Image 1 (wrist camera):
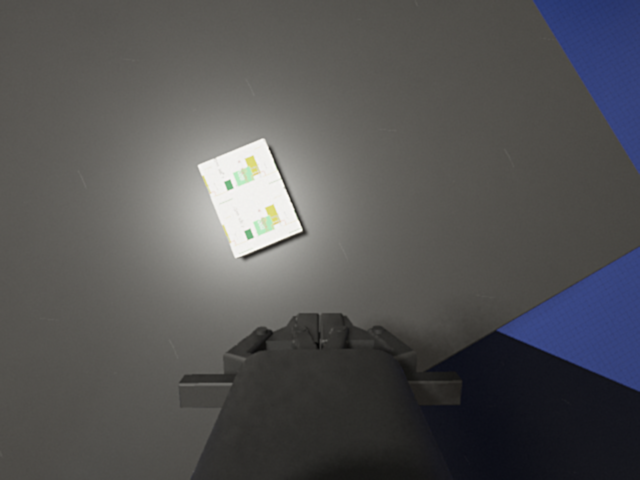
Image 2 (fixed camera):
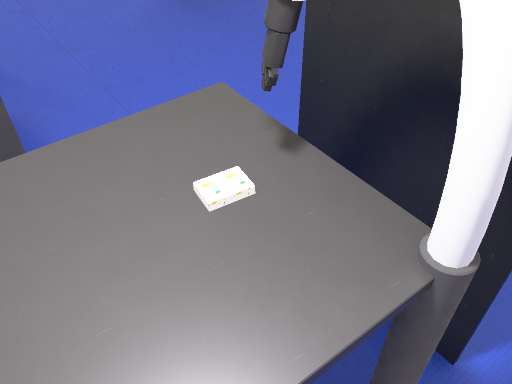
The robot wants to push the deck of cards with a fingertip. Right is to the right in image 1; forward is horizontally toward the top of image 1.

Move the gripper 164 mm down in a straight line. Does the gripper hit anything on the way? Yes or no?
No
